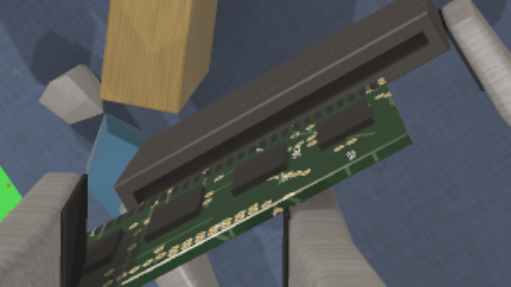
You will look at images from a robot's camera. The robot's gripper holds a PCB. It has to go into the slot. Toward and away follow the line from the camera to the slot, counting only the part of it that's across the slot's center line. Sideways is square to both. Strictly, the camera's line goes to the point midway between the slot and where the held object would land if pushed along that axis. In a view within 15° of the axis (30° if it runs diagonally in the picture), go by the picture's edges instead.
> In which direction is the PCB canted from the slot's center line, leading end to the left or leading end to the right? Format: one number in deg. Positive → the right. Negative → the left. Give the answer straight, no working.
-5
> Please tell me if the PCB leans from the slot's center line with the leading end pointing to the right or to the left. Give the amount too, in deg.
5° left
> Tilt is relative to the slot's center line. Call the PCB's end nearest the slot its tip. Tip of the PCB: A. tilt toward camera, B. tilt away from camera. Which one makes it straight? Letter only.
A
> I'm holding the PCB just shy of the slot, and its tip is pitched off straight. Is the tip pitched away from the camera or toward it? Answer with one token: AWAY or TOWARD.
AWAY
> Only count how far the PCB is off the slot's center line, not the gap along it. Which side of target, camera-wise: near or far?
Far.
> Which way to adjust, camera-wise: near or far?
Near.
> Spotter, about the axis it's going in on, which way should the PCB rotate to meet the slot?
Counterclockwise
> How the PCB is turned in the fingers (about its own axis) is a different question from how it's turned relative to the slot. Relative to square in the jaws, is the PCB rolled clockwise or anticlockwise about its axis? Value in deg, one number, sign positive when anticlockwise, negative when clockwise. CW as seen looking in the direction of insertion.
+29
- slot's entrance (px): [278, 120]
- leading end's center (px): [217, 169]
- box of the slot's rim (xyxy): [131, 30, 430, 205]
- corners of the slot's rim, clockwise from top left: [131, 193], [422, 30], [430, 44], [139, 205]
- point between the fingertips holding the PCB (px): [185, 221]
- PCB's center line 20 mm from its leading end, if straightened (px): [192, 224]
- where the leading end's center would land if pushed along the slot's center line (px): [237, 123]
